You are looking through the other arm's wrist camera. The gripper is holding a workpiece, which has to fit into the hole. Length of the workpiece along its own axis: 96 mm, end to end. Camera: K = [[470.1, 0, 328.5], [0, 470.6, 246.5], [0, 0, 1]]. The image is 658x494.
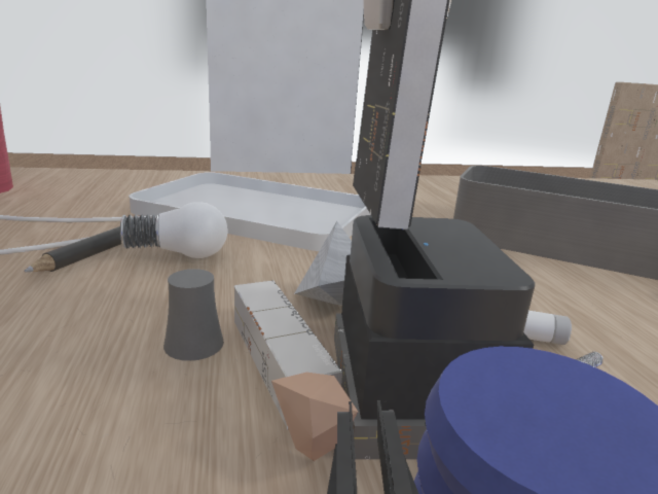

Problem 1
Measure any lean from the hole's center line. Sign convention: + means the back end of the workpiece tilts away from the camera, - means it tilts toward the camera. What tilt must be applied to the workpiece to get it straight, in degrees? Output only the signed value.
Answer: -2
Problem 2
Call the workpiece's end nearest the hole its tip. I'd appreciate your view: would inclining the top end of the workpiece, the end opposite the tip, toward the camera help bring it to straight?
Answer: Yes
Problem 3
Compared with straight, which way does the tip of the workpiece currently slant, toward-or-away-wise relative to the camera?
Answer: Toward the camera
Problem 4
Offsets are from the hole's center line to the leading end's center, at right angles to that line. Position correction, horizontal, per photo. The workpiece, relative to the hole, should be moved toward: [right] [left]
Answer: Right
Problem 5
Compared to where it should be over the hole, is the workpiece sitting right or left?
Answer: left
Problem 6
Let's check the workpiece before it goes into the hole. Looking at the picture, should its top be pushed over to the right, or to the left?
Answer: Left
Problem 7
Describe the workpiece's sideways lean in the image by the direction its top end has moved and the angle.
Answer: Right, 2°
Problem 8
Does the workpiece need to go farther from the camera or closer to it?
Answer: Closer to the camera, by 14.9 mm.
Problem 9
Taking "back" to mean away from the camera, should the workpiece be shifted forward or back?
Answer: forward
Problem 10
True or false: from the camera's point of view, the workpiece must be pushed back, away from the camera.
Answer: False
